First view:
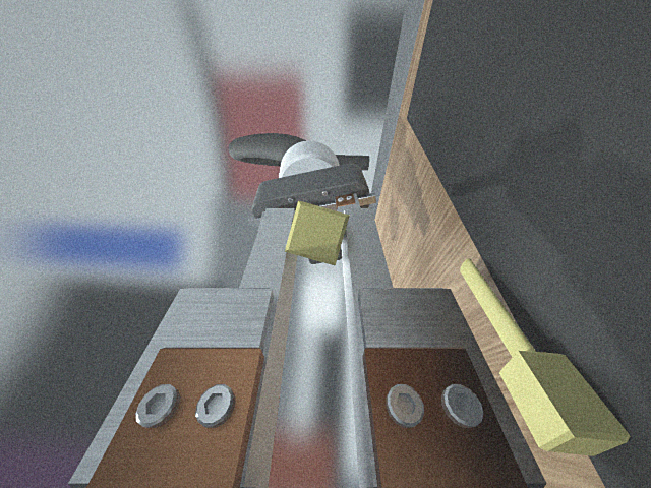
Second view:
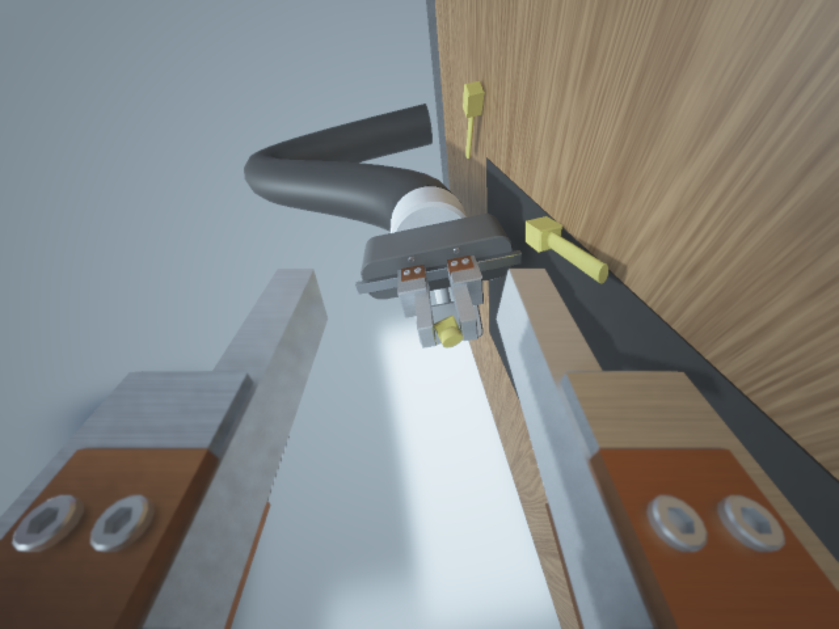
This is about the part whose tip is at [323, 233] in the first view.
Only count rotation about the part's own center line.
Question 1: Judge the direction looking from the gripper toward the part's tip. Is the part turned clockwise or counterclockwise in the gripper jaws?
Clockwise

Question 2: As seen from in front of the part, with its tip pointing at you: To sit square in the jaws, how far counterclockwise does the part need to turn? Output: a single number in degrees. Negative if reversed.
-16

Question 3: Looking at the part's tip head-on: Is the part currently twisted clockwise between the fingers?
No
